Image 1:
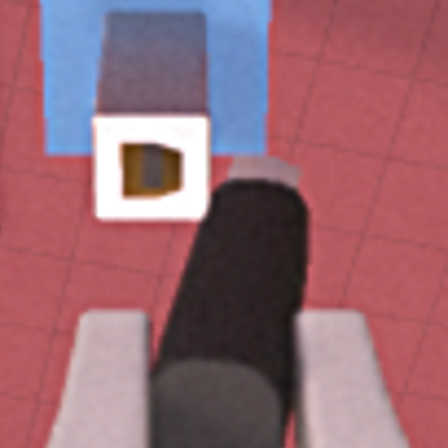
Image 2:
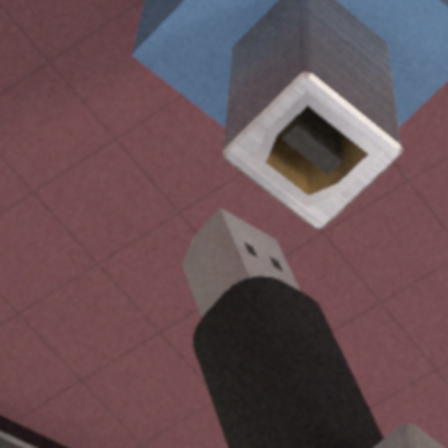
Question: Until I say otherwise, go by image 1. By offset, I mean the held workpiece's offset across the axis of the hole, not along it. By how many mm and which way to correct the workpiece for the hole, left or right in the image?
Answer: 12.8 mm left

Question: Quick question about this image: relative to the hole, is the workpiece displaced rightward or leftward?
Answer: It's displaced rightward.

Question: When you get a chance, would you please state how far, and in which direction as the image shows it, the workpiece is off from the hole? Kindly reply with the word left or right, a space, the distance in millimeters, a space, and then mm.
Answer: right 12.8 mm

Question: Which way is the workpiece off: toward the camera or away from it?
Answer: Away from the camera, 0.9 mm.

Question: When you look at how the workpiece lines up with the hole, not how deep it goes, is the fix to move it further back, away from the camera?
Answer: No

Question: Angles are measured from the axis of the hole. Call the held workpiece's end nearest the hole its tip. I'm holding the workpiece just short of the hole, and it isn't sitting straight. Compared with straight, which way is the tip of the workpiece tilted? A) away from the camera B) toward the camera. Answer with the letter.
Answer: A

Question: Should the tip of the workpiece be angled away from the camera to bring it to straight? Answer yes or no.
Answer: no

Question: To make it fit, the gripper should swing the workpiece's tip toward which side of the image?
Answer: Left

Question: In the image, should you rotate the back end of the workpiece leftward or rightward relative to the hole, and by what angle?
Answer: Rightward, 7.9°
